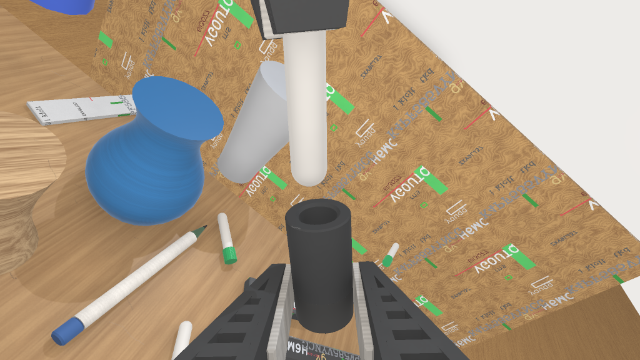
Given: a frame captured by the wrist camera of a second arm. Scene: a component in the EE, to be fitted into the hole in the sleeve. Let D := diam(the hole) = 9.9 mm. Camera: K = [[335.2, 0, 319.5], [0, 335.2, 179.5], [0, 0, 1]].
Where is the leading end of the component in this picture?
(309, 184)
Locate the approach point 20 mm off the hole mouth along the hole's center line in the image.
(312, 137)
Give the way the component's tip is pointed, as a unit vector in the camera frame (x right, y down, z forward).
[0.02, 0.89, 0.46]
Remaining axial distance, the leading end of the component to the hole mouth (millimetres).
8.9 mm
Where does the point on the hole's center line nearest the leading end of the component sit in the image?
(315, 181)
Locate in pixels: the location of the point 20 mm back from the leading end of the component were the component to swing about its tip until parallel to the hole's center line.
(302, 100)
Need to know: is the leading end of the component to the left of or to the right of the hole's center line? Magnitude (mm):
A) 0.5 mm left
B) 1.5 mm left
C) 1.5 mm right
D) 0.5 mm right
B
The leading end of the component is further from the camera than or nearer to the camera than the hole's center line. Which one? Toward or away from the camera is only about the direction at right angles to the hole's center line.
Nearer
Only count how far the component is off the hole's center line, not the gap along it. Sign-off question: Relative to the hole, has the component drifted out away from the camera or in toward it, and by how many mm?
In toward the camera, 1.6 mm
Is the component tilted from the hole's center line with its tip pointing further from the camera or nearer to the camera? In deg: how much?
Further, 3°
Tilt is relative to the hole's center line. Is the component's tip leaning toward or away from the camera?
It's leaning away from the camera.
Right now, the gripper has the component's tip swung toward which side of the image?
Left
